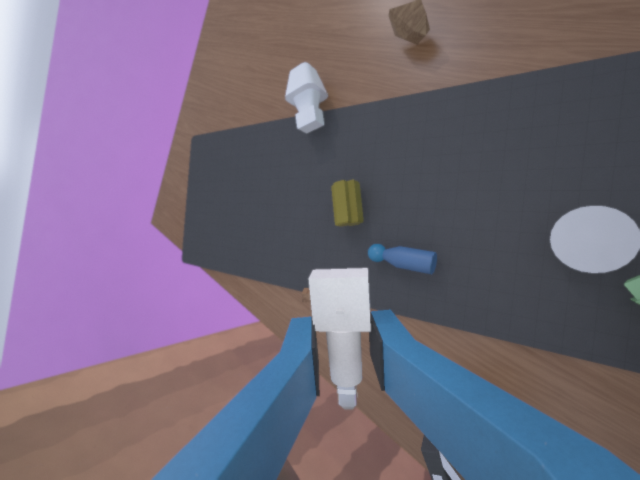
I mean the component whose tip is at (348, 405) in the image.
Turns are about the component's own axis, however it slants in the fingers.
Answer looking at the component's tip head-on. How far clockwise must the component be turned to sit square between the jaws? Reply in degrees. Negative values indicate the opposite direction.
+9.8

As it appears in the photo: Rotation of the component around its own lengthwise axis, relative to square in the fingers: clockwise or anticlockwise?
clockwise

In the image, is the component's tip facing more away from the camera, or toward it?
away
